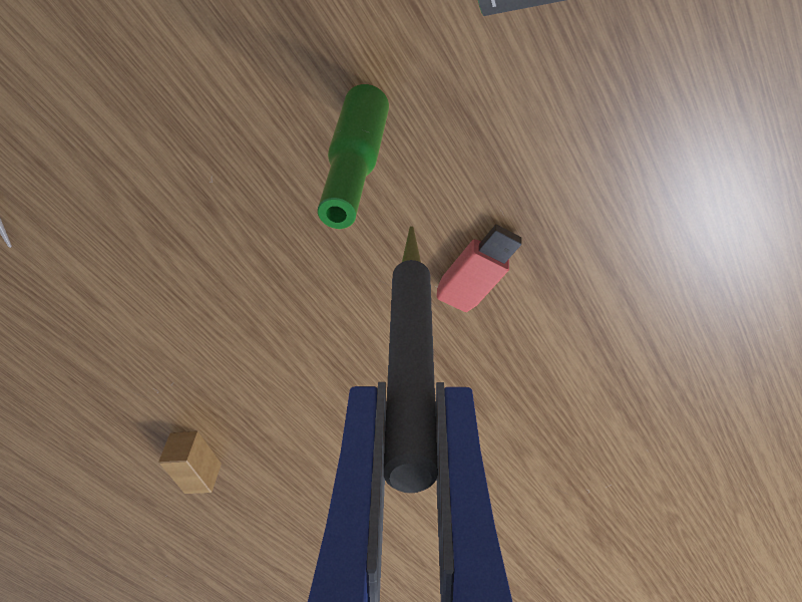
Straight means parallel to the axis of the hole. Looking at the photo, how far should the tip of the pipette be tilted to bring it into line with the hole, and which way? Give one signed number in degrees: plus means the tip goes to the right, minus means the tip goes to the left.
3°
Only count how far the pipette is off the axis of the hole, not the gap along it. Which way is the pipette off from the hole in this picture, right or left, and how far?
Right, 20.0 mm
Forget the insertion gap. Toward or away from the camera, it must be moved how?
Away from the camera
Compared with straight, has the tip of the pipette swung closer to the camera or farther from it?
farther
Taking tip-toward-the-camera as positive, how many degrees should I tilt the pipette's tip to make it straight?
12 degrees
